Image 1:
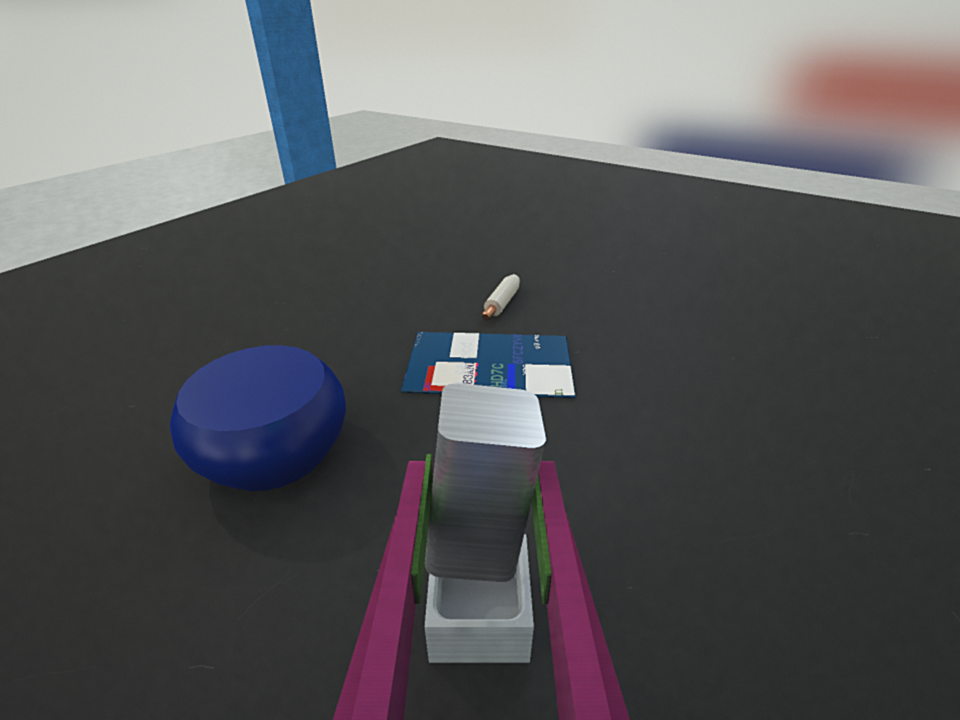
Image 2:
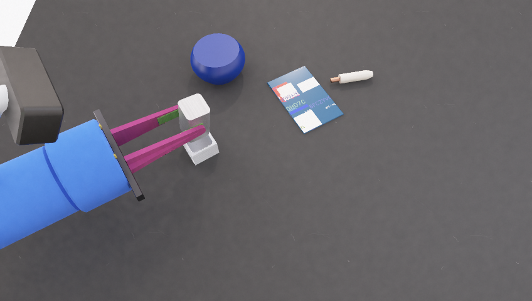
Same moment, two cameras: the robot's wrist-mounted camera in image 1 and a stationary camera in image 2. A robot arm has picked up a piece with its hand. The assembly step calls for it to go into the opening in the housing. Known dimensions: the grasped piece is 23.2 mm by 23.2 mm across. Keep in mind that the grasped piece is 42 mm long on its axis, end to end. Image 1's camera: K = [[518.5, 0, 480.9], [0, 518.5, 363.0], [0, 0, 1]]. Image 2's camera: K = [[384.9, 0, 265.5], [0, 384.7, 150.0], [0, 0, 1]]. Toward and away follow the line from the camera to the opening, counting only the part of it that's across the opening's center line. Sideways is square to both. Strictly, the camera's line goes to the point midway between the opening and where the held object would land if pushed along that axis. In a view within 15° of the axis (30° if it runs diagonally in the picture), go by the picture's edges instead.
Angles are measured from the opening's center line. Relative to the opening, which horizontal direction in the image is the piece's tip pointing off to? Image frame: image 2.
Left
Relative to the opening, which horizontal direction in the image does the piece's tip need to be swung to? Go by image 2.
Right
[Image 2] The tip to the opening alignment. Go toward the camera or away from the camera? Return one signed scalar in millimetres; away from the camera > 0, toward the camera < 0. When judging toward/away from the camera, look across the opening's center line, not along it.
-2
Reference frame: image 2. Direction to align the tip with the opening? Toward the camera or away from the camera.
Toward
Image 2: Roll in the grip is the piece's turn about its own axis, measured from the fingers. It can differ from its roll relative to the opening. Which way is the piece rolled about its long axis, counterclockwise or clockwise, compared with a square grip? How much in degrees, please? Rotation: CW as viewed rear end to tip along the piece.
Counterclockwise, 0.4°
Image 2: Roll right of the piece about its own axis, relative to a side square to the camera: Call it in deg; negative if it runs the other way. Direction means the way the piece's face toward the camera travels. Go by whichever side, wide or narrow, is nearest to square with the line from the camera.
26.5
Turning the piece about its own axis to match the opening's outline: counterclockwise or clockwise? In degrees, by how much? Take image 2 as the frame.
0.0°
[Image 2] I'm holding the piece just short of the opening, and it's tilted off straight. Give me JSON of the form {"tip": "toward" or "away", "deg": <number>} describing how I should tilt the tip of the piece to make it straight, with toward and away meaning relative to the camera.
{"tip": "toward", "deg": 5.4}
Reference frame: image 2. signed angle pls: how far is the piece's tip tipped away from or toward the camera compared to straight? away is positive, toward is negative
+5.4°
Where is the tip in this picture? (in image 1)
(470, 543)
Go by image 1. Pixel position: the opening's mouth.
(479, 577)
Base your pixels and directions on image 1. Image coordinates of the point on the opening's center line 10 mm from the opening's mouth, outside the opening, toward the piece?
(479, 556)
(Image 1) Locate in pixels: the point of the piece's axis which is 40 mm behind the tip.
(490, 419)
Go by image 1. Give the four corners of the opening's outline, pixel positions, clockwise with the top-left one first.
(440, 541), (518, 541), (523, 617), (434, 617)
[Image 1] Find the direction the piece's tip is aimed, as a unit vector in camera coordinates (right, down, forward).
[-0.12, 0.87, 0.47]
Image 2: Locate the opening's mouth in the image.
(198, 139)
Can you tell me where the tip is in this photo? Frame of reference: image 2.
(194, 129)
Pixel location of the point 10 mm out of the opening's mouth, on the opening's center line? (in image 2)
(196, 134)
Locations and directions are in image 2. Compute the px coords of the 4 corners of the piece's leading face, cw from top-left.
(178, 125), (199, 116), (210, 134), (189, 143)
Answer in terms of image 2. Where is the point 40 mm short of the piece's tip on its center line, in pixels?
(194, 107)
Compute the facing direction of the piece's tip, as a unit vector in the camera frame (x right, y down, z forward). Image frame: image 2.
[-0.15, 0.45, 0.88]
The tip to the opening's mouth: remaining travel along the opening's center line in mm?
16 mm
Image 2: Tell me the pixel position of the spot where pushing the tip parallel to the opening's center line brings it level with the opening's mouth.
(197, 138)
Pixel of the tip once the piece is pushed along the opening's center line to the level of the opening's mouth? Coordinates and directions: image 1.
(471, 576)
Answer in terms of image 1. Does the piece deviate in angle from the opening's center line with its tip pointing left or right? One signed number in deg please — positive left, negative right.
7.1
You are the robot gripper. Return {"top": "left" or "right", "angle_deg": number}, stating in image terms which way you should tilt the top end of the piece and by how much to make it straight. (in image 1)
{"top": "left", "angle_deg": 7.1}
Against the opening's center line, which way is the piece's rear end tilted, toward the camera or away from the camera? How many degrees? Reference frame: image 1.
Away, 7.0°
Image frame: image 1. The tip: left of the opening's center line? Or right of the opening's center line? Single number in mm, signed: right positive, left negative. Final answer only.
-2
